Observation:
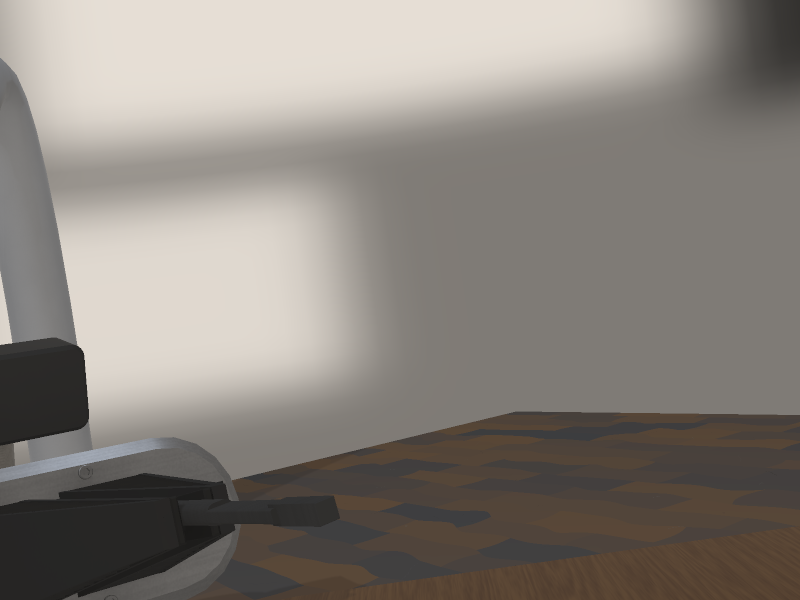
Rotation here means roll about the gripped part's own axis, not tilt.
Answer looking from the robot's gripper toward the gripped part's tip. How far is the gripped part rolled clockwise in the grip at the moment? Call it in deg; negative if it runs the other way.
5.9
